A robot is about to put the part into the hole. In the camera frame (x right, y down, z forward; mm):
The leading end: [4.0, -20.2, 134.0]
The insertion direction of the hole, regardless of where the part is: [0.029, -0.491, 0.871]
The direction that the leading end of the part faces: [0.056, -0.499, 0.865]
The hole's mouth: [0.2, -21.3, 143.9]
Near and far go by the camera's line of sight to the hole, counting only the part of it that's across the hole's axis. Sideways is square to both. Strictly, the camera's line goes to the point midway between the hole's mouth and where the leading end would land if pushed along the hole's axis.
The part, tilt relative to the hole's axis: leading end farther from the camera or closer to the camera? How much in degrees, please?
Closer, 1 deg

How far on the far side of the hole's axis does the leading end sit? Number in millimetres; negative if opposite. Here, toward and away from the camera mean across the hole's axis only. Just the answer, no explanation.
-4

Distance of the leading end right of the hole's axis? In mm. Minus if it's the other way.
4

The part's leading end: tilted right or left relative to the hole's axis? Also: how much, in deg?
Right, 2 deg
